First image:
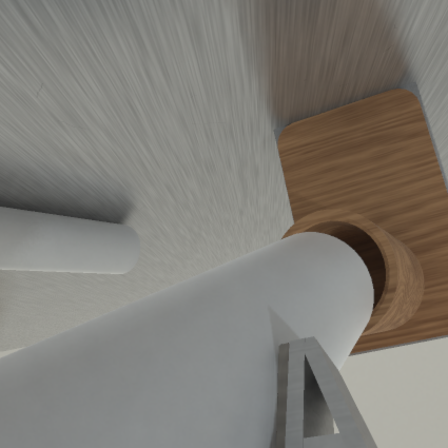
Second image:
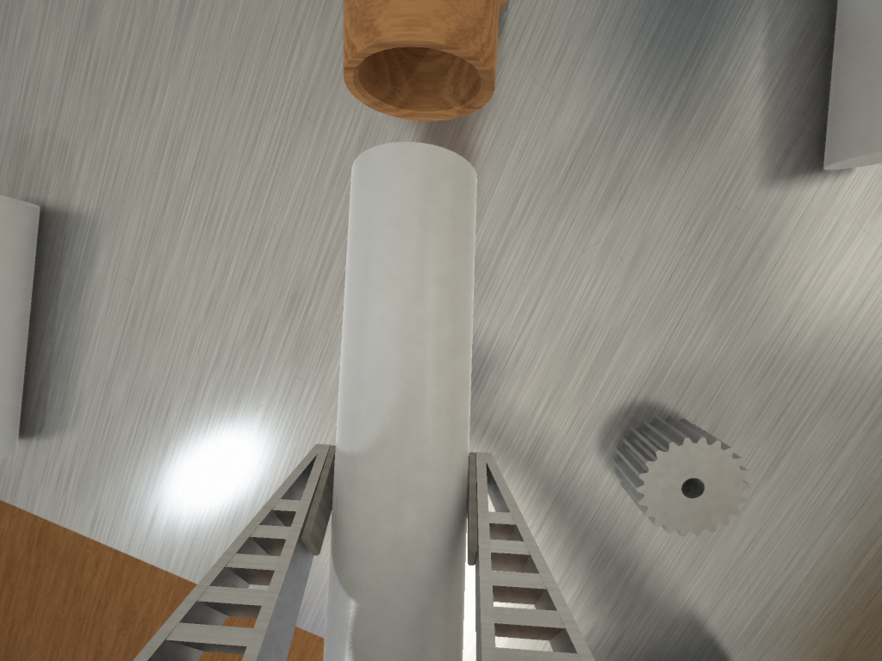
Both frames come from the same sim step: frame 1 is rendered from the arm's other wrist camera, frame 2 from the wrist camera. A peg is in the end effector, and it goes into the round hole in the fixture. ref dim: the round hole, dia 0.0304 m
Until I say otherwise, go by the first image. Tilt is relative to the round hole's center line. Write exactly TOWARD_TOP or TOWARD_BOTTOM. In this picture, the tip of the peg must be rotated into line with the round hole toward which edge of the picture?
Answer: TOWARD_BOTTOM
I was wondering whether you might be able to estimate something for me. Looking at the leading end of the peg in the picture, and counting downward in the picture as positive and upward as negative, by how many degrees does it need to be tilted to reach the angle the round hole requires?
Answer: +13°
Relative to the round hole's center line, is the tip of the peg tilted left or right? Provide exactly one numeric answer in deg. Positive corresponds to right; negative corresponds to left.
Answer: -2
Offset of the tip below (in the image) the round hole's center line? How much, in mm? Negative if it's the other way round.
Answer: +6.0
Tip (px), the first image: (312, 292)
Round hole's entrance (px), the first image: (331, 272)
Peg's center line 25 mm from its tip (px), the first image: (283, 317)
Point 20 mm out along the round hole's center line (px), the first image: (311, 268)
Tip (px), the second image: (415, 179)
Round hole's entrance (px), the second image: (420, 88)
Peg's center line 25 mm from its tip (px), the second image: (410, 280)
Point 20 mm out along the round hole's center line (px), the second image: (417, 173)
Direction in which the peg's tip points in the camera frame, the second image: [0.04, -1.00, 0.08]
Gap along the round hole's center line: 23.2 mm
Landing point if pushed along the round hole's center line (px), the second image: (418, 75)
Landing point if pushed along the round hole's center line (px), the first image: (336, 294)
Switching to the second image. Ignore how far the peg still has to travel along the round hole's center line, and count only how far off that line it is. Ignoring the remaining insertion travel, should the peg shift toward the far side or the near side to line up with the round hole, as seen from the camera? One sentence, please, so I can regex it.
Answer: It should shift toward the far side.
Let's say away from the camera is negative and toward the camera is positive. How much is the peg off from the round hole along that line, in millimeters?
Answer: +6.1 mm
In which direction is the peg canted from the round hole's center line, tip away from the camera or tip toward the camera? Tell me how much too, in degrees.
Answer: 13 degrees away
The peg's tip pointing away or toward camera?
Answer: away
